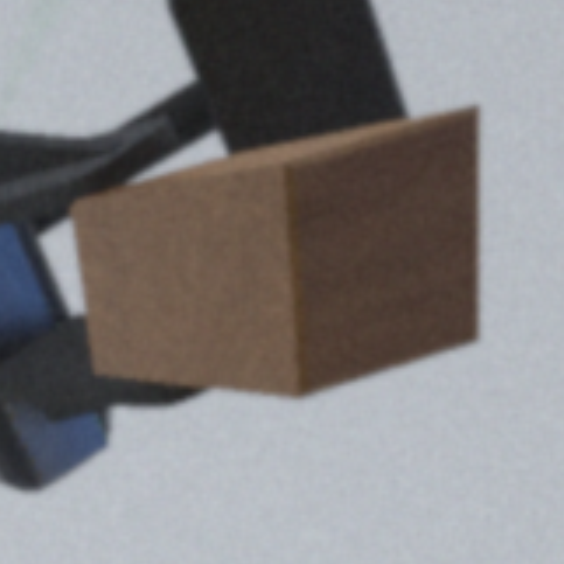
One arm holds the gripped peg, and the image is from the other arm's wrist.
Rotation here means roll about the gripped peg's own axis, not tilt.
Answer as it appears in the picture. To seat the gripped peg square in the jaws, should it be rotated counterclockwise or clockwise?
Counterclockwise

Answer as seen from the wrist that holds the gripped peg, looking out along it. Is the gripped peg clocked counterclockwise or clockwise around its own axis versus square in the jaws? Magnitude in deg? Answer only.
16° counterclockwise
